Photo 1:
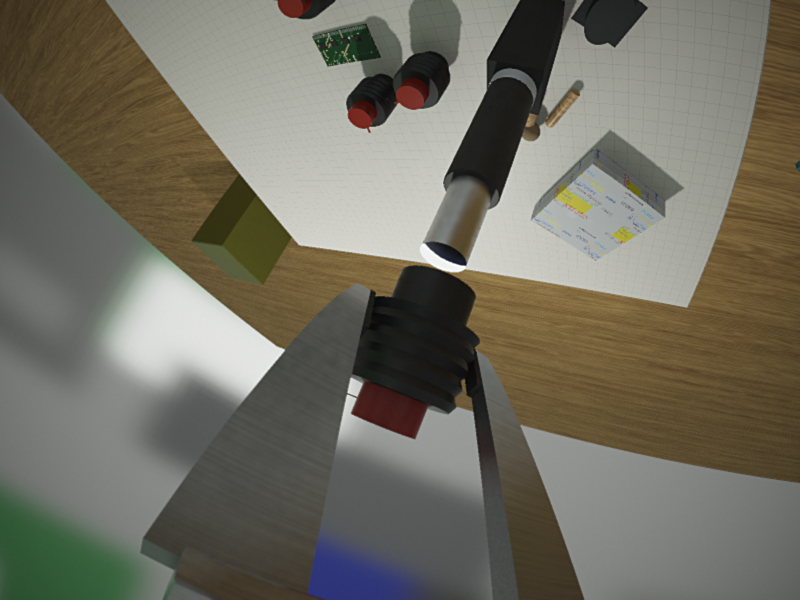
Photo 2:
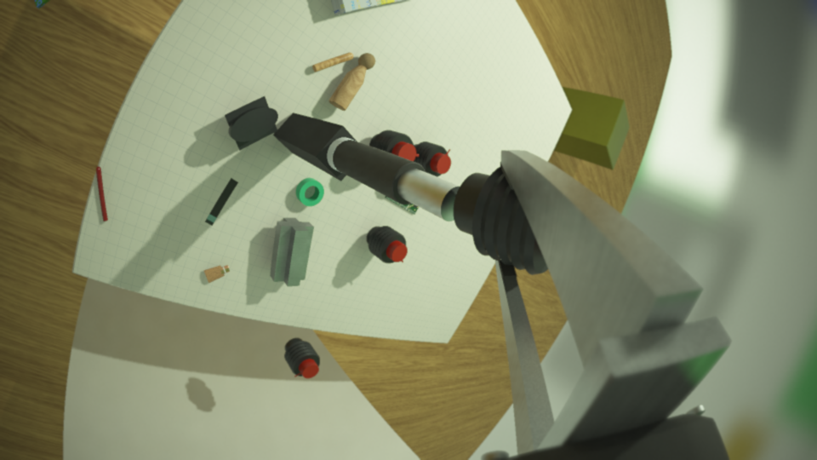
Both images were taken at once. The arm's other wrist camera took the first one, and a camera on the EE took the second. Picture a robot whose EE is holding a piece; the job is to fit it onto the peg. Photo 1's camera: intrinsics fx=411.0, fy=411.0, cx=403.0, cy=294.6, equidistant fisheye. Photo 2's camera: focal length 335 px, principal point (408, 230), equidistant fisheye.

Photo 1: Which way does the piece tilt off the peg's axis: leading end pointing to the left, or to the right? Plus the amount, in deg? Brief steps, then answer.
Leading end at (438, 284)
50 mm back along its center line: (390, 407)
If it were straight, that would be at (387, 405)
The difference has a component of 4.2 px to the right
At about 2.84 px/mm, that's 4.2 / 2.84 = 1.5 mm
Its rear end leans asin(1.5 / 50) = 2° that way, so its leading end points to the left
=> 2° left
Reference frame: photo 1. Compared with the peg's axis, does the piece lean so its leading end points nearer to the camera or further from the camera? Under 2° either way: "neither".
nearer
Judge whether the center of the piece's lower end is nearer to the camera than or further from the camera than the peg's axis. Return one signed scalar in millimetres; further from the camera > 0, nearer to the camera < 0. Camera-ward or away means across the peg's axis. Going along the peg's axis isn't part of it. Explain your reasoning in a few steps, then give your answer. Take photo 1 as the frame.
Photo 1: leading end at (438, 284), peg at (443, 257)
Photo 2: leading end at (472, 202), peg at (454, 204)
Let g be the gap along the axis, d the offset away from photo 1's camera, and s the offset to the right in photo 1
s ≈ 2.6 mm
In photo 1 it looks 10.4 mm out along the axis: 0.87 g + 0.5 d = 10.4
In photo 2 it looks -4.5 mm across the axis (down is positive): -0.83 d - 0.56 s = -4.5
Solving: g = 9.8 mm, d = 3.7 mm
=> 3.7
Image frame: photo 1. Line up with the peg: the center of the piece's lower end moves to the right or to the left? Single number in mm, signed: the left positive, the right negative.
2.6
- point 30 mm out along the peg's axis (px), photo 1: (414, 324)
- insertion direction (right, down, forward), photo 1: [0.38, -0.84, 0.39]
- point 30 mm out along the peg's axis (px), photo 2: (500, 226)
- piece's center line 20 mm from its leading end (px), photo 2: (506, 213)
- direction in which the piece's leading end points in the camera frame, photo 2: [-0.69, -0.29, 0.67]
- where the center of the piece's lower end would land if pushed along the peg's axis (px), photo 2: (457, 196)
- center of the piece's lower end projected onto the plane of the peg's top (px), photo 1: (447, 263)
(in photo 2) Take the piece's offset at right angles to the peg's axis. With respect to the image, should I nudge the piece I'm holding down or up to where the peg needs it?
down
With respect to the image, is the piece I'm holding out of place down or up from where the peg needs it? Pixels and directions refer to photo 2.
up
